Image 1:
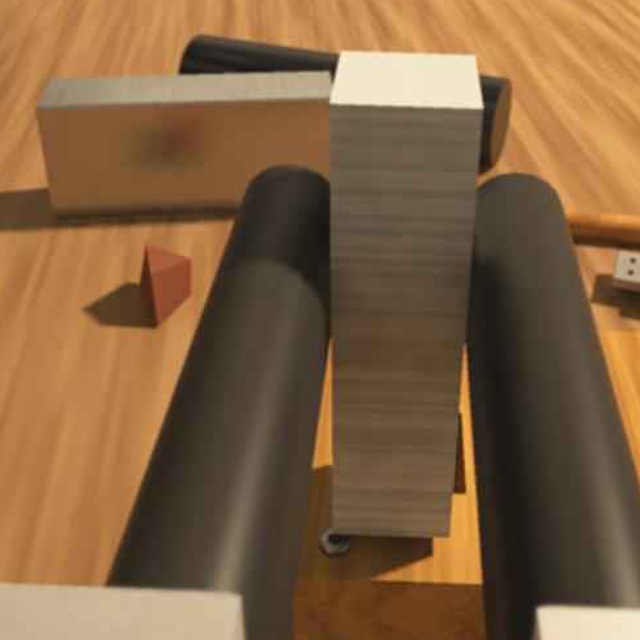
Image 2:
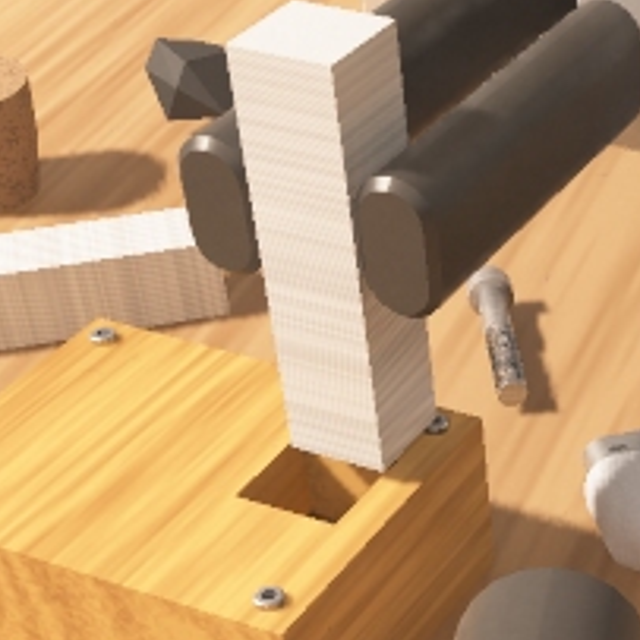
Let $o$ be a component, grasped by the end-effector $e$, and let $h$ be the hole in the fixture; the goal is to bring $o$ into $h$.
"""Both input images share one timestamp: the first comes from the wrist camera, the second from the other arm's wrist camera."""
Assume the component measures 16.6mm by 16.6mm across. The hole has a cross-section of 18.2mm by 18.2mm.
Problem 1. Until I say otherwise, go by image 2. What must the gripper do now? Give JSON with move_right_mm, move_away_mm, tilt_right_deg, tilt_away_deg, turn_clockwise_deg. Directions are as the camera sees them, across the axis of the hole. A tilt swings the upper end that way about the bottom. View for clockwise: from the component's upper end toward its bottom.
{"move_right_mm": -8.5, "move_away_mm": -7.7, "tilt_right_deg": 0, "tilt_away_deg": 0, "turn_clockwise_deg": 0}
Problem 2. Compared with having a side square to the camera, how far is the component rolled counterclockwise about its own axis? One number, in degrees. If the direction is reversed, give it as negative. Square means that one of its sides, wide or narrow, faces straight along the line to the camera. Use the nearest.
-36
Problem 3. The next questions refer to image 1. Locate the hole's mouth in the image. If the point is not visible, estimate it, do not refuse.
[408, 449]
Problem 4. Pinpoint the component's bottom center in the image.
[392, 491]
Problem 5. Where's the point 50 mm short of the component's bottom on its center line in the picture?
[402, 199]
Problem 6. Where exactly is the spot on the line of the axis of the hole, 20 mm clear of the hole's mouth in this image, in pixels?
[412, 350]
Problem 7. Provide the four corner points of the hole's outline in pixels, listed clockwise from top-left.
[355, 408], [461, 412], [466, 494], [348, 489]
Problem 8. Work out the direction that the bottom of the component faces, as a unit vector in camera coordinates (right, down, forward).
[-0.03, 0.88, 0.47]
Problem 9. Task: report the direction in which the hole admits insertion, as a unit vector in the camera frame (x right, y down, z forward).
[-0.03, 0.88, 0.47]
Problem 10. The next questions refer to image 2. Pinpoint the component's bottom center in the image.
[365, 431]
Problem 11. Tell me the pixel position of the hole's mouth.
[316, 478]
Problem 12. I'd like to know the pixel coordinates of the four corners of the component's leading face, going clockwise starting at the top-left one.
[292, 446], [348, 392], [436, 416], [383, 471]
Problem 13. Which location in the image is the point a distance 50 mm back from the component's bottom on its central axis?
[326, 140]
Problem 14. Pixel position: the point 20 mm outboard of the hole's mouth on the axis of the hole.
[299, 370]
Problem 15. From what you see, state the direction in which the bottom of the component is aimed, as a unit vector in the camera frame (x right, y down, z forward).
[0.00, 0.77, 0.64]
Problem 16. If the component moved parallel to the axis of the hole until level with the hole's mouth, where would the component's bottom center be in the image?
[366, 443]
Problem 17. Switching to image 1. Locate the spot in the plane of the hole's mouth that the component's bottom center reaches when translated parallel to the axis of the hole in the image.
[392, 502]
